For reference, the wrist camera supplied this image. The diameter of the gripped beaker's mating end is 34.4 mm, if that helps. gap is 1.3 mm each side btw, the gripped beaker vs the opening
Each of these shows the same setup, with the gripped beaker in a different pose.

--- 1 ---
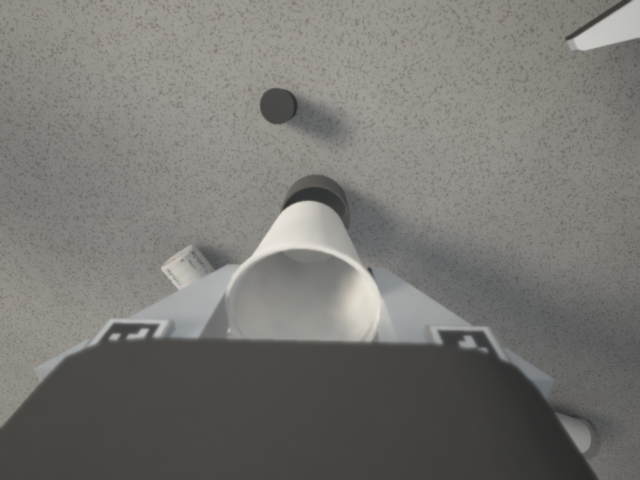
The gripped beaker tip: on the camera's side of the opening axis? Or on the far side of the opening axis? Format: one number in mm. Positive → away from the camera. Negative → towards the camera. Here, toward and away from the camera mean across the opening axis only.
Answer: -1
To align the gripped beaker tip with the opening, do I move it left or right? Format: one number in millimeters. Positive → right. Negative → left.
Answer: 2
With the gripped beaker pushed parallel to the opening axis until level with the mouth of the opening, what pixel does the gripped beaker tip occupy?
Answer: [310, 217]

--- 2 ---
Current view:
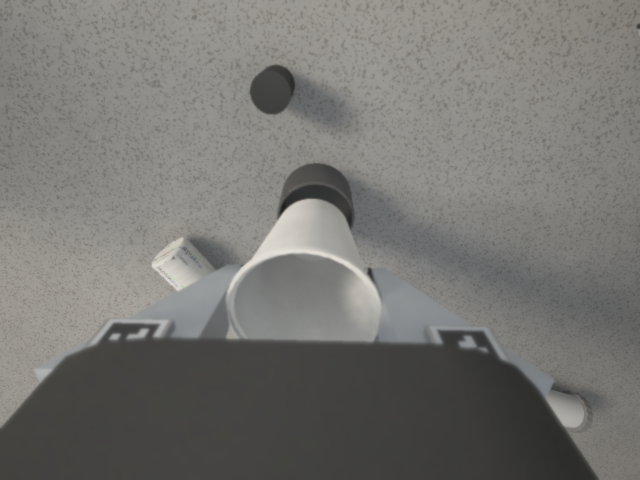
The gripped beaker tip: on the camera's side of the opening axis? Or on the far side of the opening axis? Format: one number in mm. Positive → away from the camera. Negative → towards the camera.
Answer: 2
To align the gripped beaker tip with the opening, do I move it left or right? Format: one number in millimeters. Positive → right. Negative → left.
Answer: 1
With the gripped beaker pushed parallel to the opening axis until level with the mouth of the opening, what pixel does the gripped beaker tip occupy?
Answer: [313, 222]

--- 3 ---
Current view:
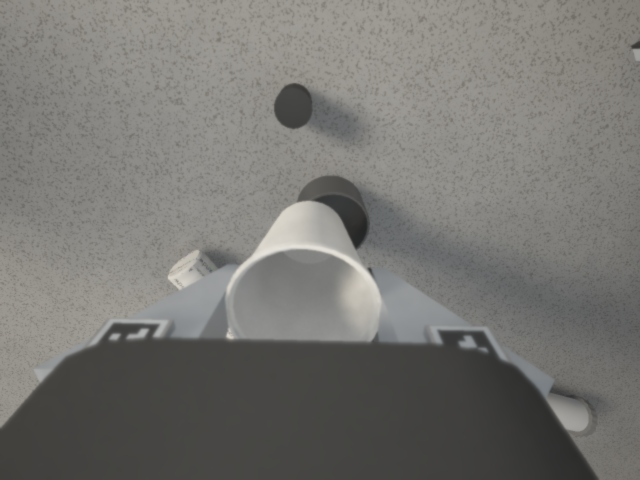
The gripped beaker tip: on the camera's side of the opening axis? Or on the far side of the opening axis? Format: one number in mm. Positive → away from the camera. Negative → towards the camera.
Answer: -4
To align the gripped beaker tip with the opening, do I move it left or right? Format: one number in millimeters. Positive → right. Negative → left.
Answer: 12
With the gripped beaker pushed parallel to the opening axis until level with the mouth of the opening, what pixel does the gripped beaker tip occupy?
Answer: [309, 222]

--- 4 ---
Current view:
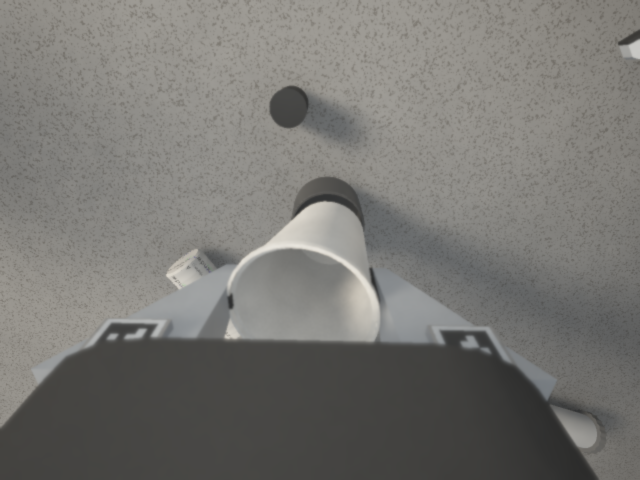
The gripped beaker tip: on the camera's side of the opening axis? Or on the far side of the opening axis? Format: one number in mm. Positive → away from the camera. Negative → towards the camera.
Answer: -3
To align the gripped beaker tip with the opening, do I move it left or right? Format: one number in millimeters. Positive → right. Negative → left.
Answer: 0
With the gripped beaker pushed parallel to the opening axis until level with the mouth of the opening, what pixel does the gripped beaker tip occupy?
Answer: [327, 222]
